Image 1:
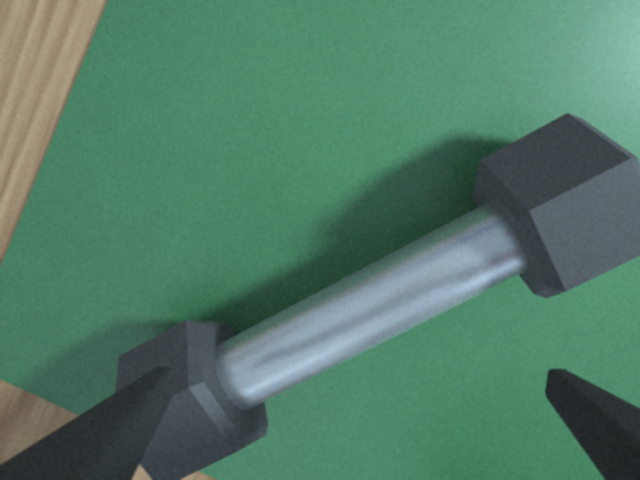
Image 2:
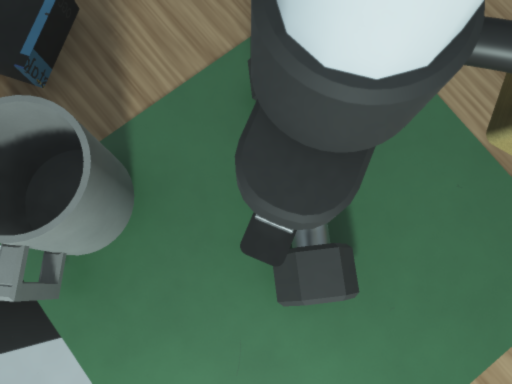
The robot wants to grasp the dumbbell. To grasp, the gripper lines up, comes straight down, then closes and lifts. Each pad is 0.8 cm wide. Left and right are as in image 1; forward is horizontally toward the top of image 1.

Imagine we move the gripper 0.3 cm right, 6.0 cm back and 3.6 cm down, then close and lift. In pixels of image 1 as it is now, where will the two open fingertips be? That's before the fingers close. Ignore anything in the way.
(228, 472) and (487, 474)

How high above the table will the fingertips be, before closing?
2.5 cm

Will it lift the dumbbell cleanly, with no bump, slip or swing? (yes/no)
no
